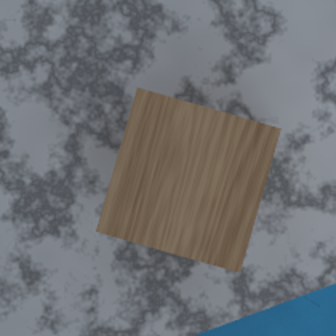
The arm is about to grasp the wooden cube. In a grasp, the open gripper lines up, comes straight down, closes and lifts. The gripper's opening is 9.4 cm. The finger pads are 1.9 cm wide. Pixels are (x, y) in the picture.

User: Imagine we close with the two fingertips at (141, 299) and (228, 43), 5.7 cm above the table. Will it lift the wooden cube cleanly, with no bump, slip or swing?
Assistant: No.
